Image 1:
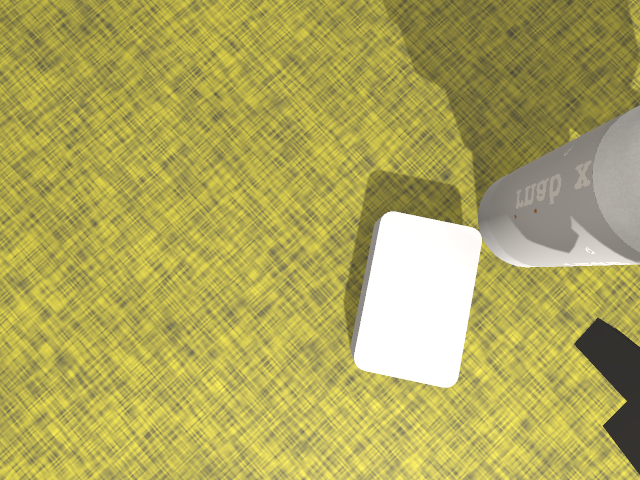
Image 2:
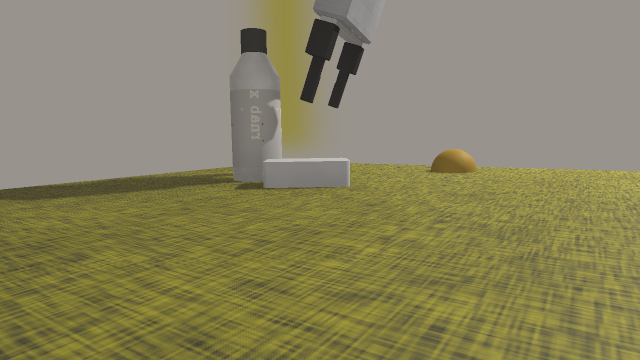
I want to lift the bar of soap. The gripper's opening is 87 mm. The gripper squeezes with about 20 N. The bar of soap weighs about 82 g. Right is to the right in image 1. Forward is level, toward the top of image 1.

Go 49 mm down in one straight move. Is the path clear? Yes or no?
Yes
